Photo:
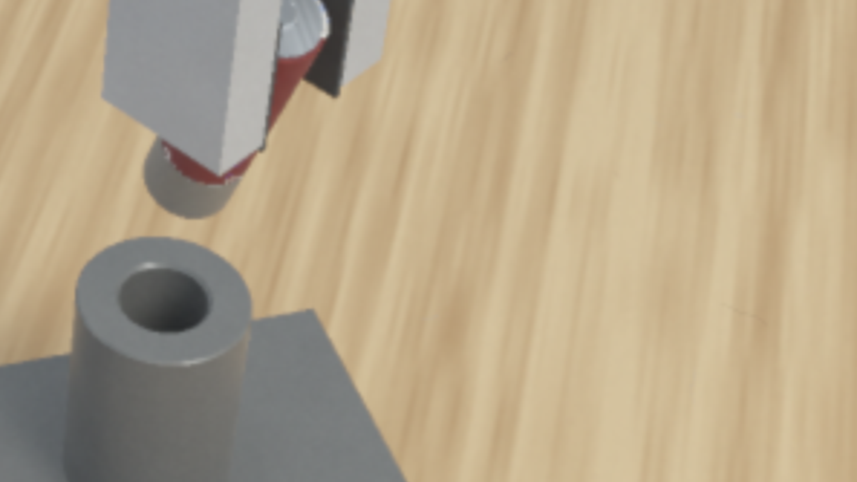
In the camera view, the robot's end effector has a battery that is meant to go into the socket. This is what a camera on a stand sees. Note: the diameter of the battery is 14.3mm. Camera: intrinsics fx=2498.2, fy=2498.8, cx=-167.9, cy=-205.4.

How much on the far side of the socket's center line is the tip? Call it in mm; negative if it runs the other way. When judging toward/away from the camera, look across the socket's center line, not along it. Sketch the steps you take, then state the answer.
Tip at (187,178), socket at (163,297)
Gap along the axis ≈ 32.9 mm
Pushed straight in, it lands at (170,328)
Its miss has a component of 29.8 px to the near side
Scale that way ≈ 4.47 px/mm
Offset = 29.8 / 4.47 = 6.7 mm
Answer: -6.7
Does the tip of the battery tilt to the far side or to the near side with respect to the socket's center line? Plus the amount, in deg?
18 degrees to the far side
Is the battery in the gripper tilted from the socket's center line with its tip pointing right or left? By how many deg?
11 degrees left
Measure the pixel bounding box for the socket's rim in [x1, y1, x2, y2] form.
[118, 265, 209, 330]
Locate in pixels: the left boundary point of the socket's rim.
(119,291)
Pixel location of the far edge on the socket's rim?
(167,265)
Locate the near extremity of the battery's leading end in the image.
(179,218)
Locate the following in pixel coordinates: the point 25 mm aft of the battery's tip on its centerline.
(230,101)
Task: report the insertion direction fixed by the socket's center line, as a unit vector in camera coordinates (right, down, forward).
[0.00, 0.82, 0.57]
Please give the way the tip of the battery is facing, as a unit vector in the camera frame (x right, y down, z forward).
[-0.14, 0.57, 0.81]
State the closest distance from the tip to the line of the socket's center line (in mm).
6.9
